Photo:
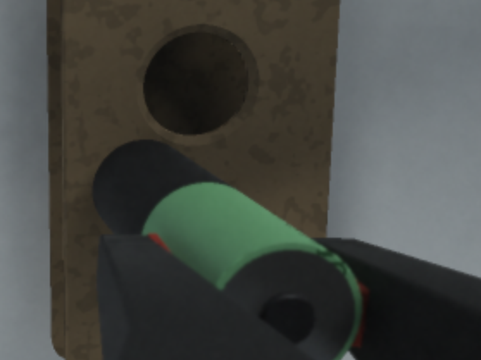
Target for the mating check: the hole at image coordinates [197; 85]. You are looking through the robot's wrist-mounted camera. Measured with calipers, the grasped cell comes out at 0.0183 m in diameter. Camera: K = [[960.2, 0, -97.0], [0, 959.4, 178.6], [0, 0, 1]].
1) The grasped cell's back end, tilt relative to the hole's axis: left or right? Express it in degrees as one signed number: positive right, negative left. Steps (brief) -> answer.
Tip at (141, 188)
50 mm back along its center line: (239, 276)
If it were straight, that would be at (230, 284)
The difference has a component of 7.4 px right
At about 7.63 px/mm, that's 7.4 / 7.63 = 1.0 mm
Its back end leans asin(1.0 / 50) = 1° that way, so its tip points left
Answer: +1
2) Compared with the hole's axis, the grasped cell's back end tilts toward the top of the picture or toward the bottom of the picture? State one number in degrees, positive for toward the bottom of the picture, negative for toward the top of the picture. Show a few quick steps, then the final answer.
Tip at (141, 188)
50 mm back along its center line: (239, 276)
If it were straight, that would be at (230, 284)
The difference has a component of 8.3 px toward the top of the picture
At about 7.21 px/mm, that's 8.3 / 7.21 = 1.2 mm
Its back end leans asin(1.2 / 50) = 1° that way, so its tip points toward the bottom of the picture
Answer: -1
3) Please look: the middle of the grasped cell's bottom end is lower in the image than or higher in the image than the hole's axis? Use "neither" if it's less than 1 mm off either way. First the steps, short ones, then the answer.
Tip at (141, 188), hole at (197, 85)
Gap along the axis ≈ 0.4 mm
Pushed straight in, it lands at (141, 187)
Its miss has a component of 102.2 px toward the bottom of the picture
Scale that way ≈ 5.46 px/mm
Offset = 102.2 / 5.46 = 18.7 mm
Answer: Lower
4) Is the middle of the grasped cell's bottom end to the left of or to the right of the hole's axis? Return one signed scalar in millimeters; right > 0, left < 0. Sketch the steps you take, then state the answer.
Tip at (141, 188), hole at (197, 85)
Gap along the axis ≈ 0.4 mm
Pushed straight in, it lands at (141, 187)
Its miss has a component of 49.3 px left
Scale that way ≈ 5.57 px/mm
Offset = 49.3 / 5.57 = 8.9 mm
Answer: -8.9
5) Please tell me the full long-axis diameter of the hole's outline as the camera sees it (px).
110 px
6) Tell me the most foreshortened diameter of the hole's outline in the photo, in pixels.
101 px
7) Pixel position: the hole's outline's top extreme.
(201, 32)
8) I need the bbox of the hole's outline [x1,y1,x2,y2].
[145, 32, 250, 137]
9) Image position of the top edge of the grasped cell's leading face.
(144, 139)
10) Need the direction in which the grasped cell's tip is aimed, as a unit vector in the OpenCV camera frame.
[-0.01, -0.22, 0.98]
